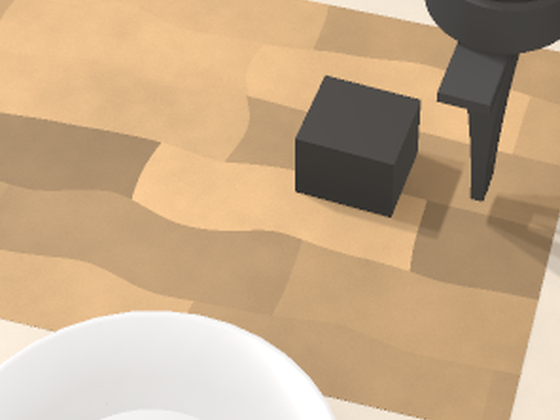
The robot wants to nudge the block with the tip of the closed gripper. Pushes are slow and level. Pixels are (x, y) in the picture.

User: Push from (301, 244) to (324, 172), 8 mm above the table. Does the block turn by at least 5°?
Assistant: Yes
